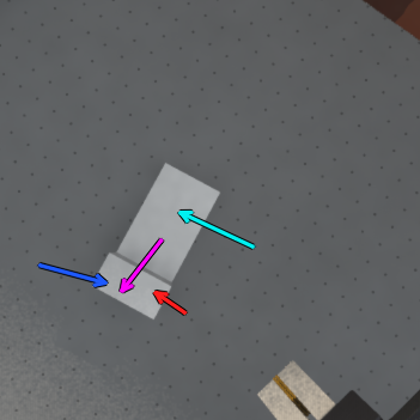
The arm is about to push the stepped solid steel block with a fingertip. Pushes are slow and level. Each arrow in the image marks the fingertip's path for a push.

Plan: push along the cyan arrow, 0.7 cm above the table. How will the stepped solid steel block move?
It slides, and turns counterclockwise by about 30° (seen from above).

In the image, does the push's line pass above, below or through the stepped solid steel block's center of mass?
Above it

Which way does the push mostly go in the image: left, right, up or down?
left

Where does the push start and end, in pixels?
From (253, 246) to (180, 212)
